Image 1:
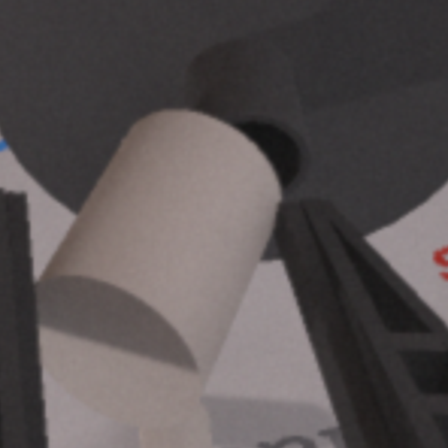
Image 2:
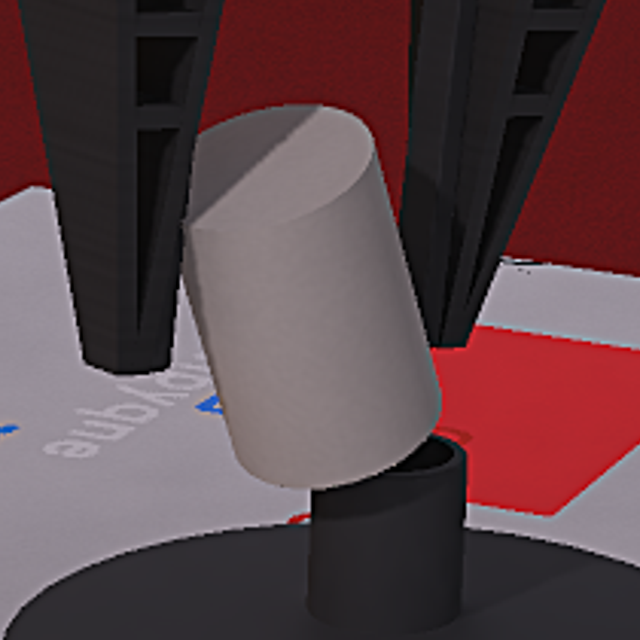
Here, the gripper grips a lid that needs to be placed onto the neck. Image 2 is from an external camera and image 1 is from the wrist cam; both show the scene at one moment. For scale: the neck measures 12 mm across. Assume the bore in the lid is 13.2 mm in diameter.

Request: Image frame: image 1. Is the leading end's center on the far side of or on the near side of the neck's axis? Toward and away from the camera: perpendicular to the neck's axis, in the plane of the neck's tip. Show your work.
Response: Image 1: leading end at (200, 176), neck at (251, 160)
Image 2: leading end at (338, 424), neck at (390, 451)
Let g be the gap along the axis, d the offset away from image 1's camera, and s the offset to the right in image 1
s ≈ -5.2 mm
In image 1 it looks 1.0 mm out along the axis: 0.64 g + 0.77 d + 0.02 s = 1.0
In image 2 it looks 1.9 mm out along the axis: 0.95 g - 0.19 d + 0.26 s = 1.9
Solving: g = 3.2 mm, d = -1.2 mm
Answer: Near side
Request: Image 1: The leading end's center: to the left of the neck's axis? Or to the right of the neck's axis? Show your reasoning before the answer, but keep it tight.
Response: Leading end at (200, 176), neck at (251, 160)
Gap along the axis ≈ 3.2 mm
Pushed straight on, it lands at (198, 155)
Its miss has a component of 52.3 px left
Scale that way ≈ 9.99 px/mm
Offset = 52.3 / 9.99 = 5.2 mm
Answer: Left
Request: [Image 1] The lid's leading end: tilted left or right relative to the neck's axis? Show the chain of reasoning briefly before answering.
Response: Leading end at (200, 176)
20 mm back along its center line: (125, 319)
If it were straight, that would be at (218, 334)
The difference has a component of 90.8 px left
At about 11.68 px/mm, that's 90.8 / 11.68 = 7.8 mm
Its back end leans asin(7.8 / 20) = 23° that way, so its leading end points right
Answer: Right
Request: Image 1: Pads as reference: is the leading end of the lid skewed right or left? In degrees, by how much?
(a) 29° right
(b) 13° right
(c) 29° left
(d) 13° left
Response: a
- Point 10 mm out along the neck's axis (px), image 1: (263, 230)
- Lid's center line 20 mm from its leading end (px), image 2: (277, 209)
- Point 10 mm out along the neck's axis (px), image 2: (395, 327)
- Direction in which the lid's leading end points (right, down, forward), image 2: [0.18, 0.84, 0.51]
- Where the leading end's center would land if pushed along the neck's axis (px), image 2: (337, 464)
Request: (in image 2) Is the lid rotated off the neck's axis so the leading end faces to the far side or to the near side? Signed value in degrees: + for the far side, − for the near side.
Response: 18
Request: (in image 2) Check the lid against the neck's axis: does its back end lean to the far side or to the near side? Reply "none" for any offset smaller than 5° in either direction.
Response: Near side
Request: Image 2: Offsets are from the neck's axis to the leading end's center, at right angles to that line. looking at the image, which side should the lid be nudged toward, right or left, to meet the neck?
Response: right
